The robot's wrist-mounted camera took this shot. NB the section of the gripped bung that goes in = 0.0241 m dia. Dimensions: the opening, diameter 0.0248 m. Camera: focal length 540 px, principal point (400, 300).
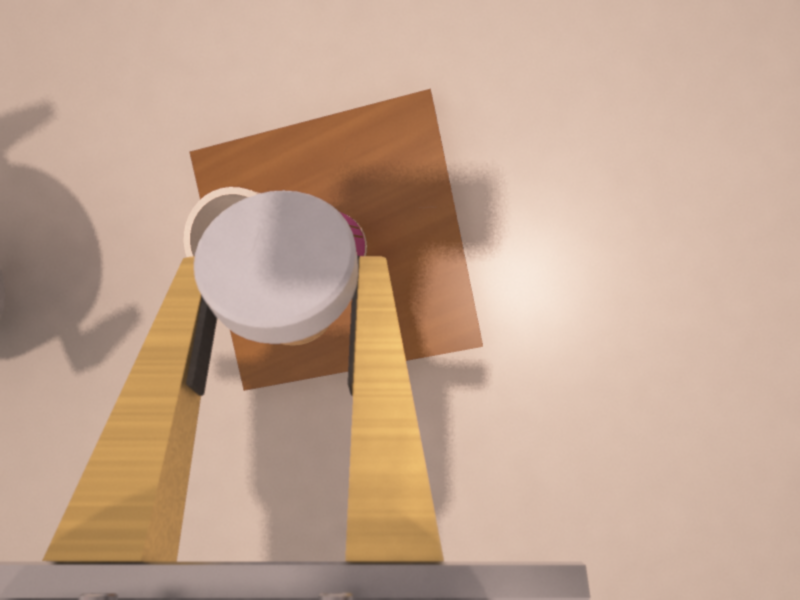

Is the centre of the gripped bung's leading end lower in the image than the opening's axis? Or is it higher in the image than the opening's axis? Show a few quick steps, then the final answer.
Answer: Leading end at (296, 309), opening at (232, 240)
Gap along the axis ≈ 8.0 mm
Pushed straight in, it lands at (306, 306)
Its miss has a component of 71.5 px toward the bottom of the picture
Scale that way ≈ 3.74 px/mm
Offset = 71.5 / 3.74 = 19.1 mm
So: Lower
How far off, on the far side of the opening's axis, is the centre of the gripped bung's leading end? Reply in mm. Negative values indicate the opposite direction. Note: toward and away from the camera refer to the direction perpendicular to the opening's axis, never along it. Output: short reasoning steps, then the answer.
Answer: Leading end at (296, 309), opening at (232, 240)
Gap along the axis ≈ 8.0 mm
Pushed straight in, it lands at (306, 306)
Its miss has a component of 66.4 px nearer to the camera
Scale that way ≈ 3.56 px/mm
Offset = 66.4 / 3.56 = 18.7 mm
So: -18.7
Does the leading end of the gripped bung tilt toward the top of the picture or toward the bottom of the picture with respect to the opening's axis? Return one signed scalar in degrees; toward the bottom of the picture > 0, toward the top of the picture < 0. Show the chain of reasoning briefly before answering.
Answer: Leading end at (296, 309)
20 mm back along its center line: (280, 268)
If it were straight, that would be at (265, 318)
The difference has a component of 47.7 px toward the top of the picture
At about 4.6 px/mm, that's 47.7 / 4.6 = 10.4 mm
Its back end leans asin(10.4 / 20) = 31° that way, so its leading end points toward the bottom of the picture
So: 31
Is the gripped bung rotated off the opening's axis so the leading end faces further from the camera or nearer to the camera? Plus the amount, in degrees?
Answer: Further, 11°
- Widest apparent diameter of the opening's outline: 92 px
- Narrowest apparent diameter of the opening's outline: 86 px
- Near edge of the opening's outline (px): (276, 236)
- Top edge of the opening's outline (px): (228, 194)
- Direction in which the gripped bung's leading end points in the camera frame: [0.00, 0.46, 0.89]
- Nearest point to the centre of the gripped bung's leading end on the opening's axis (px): (218, 239)
